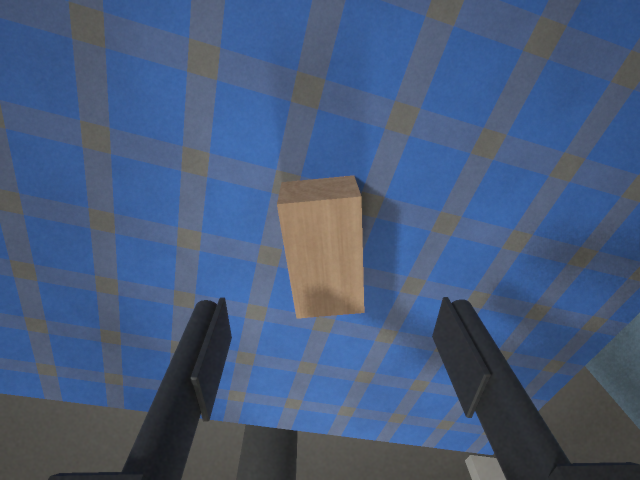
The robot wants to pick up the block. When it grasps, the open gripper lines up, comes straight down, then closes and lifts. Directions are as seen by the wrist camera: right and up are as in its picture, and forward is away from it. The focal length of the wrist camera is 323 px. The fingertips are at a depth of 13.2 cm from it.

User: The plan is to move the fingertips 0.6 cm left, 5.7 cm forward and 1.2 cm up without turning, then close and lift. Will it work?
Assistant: Yes

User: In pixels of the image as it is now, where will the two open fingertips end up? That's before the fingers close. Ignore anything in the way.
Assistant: [245, 272] and [391, 272]

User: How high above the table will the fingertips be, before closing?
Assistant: 1.6 cm

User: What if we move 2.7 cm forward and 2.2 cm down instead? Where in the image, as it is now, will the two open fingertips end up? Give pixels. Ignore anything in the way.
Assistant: [244, 348] and [417, 347]

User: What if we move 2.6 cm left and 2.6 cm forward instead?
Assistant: [189, 305] and [364, 304]
